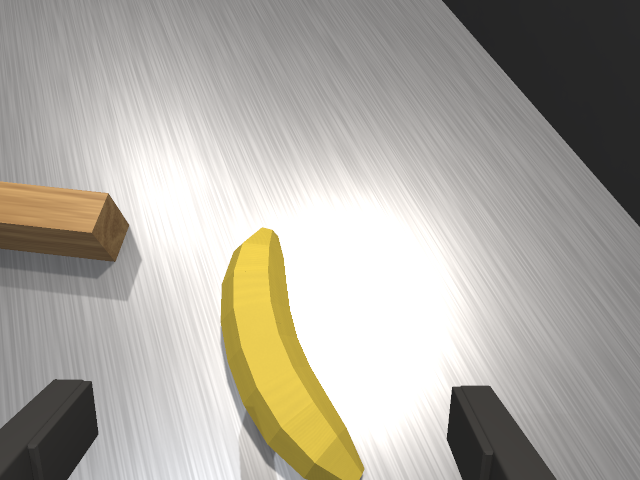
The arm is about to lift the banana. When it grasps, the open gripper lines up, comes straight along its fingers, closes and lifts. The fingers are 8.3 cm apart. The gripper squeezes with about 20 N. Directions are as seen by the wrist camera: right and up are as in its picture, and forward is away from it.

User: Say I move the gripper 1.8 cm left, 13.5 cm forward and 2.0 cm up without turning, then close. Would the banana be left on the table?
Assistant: No

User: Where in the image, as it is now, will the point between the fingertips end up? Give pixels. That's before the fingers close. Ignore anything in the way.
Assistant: [263, 278]

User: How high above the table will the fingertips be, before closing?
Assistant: 1.2 cm

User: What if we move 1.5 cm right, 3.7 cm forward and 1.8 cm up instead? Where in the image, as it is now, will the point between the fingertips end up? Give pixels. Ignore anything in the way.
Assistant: [332, 310]

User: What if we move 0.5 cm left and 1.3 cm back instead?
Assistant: [242, 432]

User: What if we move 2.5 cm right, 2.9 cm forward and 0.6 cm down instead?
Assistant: [367, 394]

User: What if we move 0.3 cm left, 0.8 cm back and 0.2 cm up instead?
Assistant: [257, 412]

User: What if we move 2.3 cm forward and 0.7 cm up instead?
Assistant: [281, 356]

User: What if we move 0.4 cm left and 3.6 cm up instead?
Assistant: [254, 255]
